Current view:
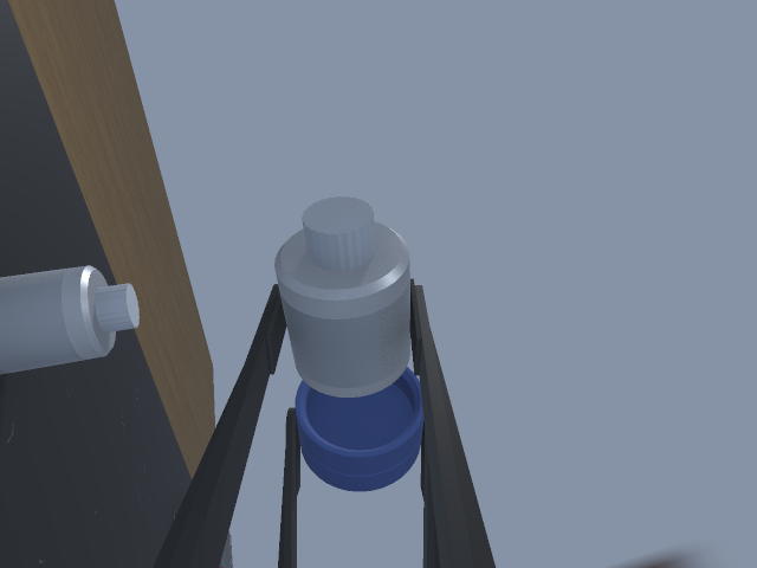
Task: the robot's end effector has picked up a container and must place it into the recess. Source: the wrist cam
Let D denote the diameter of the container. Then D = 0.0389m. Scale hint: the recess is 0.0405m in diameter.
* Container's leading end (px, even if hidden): (352, 355)
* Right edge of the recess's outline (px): (415, 396)
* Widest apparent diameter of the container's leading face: 103 px
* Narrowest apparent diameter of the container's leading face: 76 px
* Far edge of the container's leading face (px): (352, 320)
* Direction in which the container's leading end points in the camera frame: [0.04, 0.77, 0.63]
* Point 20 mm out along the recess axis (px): (359, 361)
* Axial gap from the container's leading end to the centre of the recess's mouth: 23 mm
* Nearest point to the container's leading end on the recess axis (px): (359, 355)
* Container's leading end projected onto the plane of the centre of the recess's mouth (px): (354, 398)
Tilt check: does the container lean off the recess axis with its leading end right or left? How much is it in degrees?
3.1 degrees right
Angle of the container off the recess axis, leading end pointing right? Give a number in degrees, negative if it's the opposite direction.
+3.1
